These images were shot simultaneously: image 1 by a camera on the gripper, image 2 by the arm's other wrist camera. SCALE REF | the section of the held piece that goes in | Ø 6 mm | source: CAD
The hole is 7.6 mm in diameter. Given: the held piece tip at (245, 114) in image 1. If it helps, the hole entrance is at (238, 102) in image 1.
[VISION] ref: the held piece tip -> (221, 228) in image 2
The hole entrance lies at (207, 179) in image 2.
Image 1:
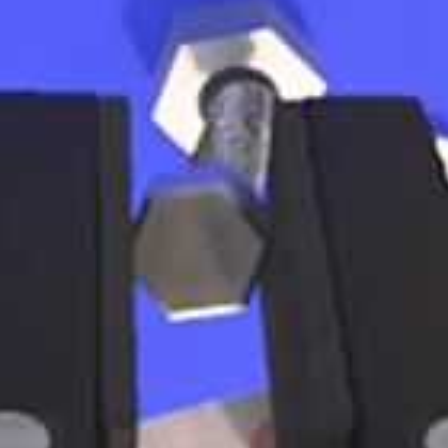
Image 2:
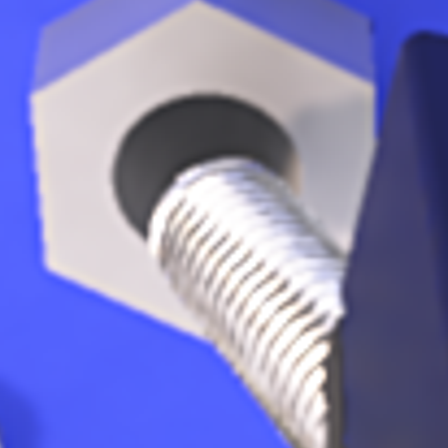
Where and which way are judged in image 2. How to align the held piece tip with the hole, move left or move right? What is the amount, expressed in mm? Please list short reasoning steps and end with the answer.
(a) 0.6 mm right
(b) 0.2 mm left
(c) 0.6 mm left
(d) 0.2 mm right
Tip at (221, 228), hole at (207, 179)
Gap along the axis ≈ 3.1 mm
Pushed straight in, it lands at (222, 190)
Its miss has a component of 16.0 px right
Scale that way ≈ 25.33 px/mm
Offset = 16.0 / 25.33 = 0.6 mm
Answer: c

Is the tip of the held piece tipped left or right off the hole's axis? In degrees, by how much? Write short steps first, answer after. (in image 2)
Tip at (221, 228)
10 mm back along its center line: (305, 329)
If it were straight, that would be at (218, 362)
The difference has a component of 86.3 px right
At about 28.05 px/mm, that's 86.3 / 28.05 = 3.1 mm
Its back end leans asin(3.1 / 10) = 18° that way, so its tip points left
Answer: 18° left

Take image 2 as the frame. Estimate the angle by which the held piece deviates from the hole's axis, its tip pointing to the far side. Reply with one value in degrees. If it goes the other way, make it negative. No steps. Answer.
+7

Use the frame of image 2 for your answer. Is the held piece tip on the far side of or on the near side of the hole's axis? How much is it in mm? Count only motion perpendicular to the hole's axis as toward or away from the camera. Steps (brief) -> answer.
Image 2: tip at (221, 228), hole at (207, 179)
Image 1: tip at (245, 114), hole at (238, 102)
Let g be the gap along the axis, d the offset away from image 2's camera, and s the offset to the right in image 2
s ≈ 0.6 mm
In image 2 it looks 1.9 mm out along the axis: 0.47 g + 0.88 d - 0.01 s = 1.9
In image 1 it looks 0.5 mm across the axis (right is positive): 1.0 d - 0.01 s = 0.5
Solving: g = 3.1 mm, d = 0.5 mm
Answer: 0.5 mm to the far side
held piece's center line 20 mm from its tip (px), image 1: (222, 178)
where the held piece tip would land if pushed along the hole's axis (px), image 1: (243, 95)

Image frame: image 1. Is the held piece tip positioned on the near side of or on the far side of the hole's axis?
near side

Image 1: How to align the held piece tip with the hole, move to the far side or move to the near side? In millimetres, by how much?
0.6 mm to the far side
